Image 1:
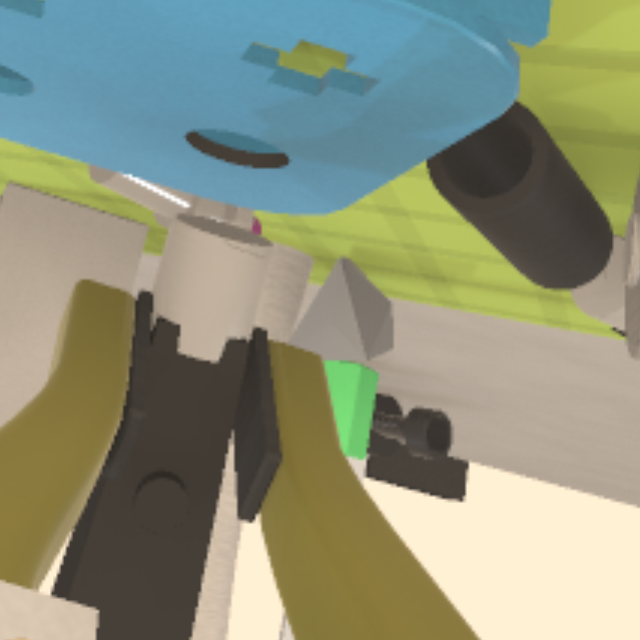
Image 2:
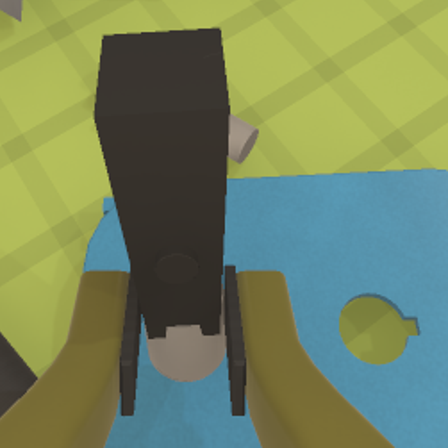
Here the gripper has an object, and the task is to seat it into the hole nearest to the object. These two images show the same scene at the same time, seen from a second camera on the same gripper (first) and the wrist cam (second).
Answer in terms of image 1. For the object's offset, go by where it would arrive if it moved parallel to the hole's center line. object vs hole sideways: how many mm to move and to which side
0.7 mm, left
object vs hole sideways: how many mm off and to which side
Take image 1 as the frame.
0.7 mm, right
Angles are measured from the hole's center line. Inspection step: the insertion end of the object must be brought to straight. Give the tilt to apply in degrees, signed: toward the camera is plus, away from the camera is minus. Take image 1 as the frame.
-20°
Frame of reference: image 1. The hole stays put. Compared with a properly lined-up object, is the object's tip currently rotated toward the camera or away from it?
The tip is rotated 20° toward the camera.
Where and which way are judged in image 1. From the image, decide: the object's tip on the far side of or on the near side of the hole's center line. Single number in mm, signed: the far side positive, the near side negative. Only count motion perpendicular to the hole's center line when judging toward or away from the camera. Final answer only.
-4.8
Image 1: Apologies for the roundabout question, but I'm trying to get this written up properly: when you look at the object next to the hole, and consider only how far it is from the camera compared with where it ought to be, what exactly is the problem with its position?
It's too close to the camera
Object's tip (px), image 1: (223, 229)
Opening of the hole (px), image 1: (236, 149)
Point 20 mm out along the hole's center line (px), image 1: (201, 299)
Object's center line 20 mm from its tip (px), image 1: (180, 387)
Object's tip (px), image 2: (187, 347)
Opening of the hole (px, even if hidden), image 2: (187, 337)
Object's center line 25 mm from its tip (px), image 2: (177, 246)
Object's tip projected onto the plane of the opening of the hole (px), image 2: (188, 365)
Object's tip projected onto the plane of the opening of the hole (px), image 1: (244, 140)
